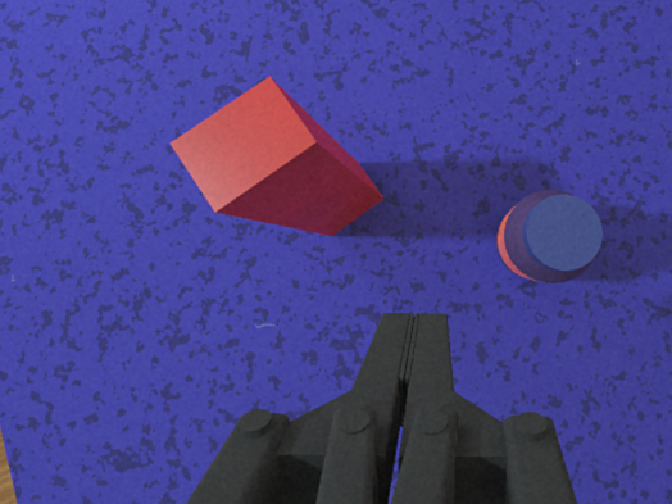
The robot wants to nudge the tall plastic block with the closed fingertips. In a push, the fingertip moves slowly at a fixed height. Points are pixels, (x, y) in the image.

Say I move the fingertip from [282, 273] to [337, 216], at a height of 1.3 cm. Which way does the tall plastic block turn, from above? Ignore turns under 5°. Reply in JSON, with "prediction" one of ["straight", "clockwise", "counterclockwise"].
{"prediction": "counterclockwise"}
